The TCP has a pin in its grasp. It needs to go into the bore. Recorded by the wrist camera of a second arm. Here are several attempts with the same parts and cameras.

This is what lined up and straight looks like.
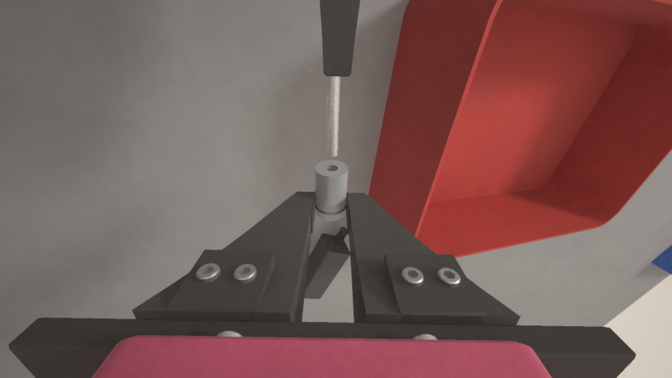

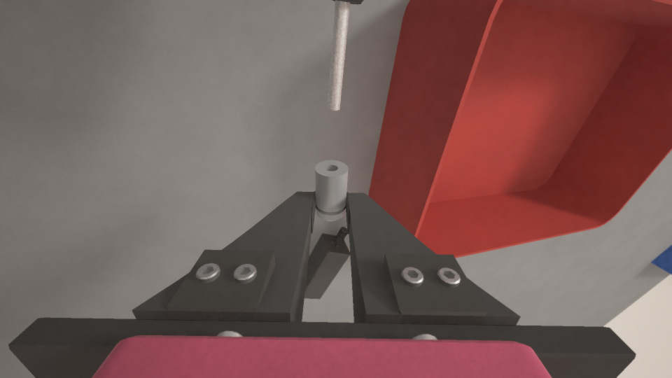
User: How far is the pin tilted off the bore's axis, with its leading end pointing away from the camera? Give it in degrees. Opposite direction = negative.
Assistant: -2
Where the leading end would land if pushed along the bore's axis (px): (332, 170)
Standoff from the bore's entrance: 24.7 mm

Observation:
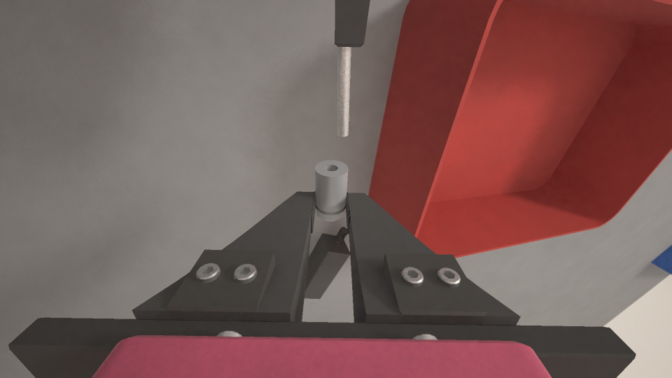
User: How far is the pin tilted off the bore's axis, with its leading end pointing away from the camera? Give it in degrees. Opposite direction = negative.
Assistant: +2
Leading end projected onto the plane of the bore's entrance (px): (341, 166)
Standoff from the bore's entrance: 14.0 mm

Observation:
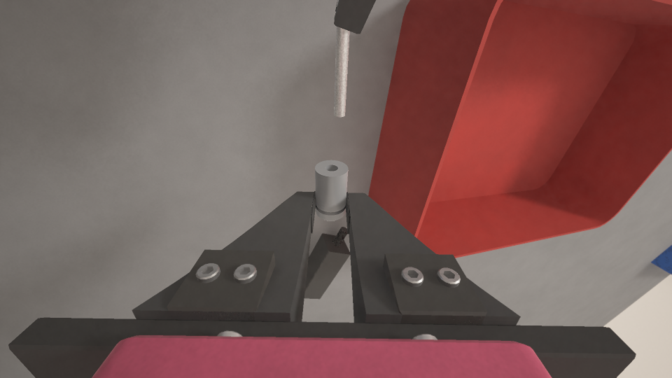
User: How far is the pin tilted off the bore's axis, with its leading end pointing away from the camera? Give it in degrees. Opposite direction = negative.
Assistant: +1
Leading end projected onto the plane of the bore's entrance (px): (337, 161)
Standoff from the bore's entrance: 19.9 mm

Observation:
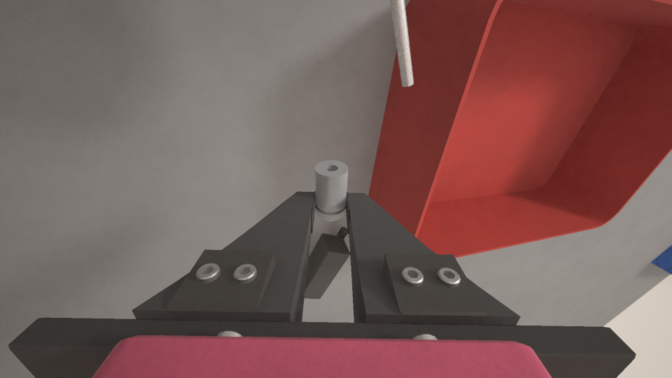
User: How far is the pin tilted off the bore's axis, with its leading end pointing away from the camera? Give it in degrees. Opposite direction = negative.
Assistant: +8
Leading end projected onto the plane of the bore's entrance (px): (395, 157)
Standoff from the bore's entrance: 30.5 mm

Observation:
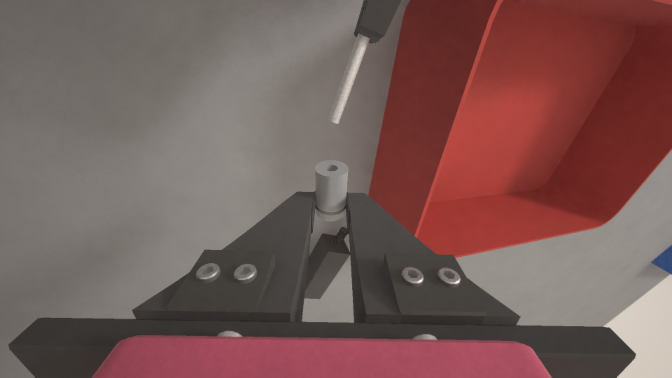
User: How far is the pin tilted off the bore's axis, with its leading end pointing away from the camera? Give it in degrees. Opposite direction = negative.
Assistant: -10
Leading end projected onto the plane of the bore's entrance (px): (332, 162)
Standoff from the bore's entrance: 17.6 mm

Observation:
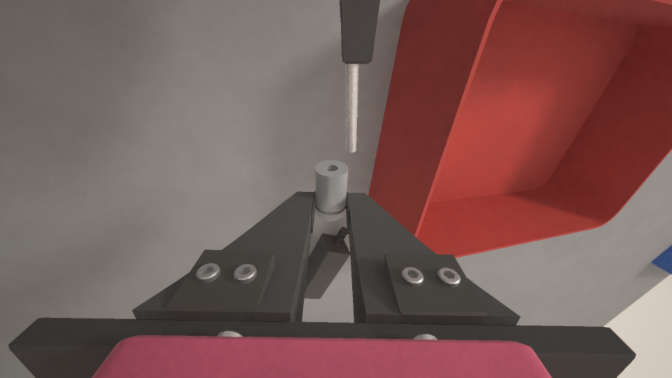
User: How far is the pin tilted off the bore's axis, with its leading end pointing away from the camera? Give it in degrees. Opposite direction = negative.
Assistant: -3
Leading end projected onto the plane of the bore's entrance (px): (349, 172)
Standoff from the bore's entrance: 9.6 mm

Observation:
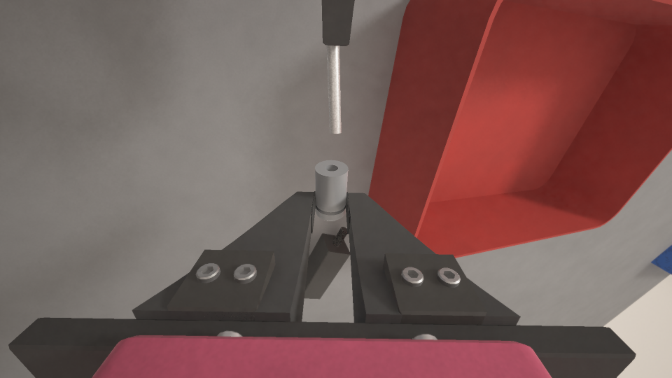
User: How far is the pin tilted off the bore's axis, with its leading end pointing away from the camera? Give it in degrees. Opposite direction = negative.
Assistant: -15
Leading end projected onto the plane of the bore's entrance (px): (334, 168)
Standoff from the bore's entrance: 15.2 mm
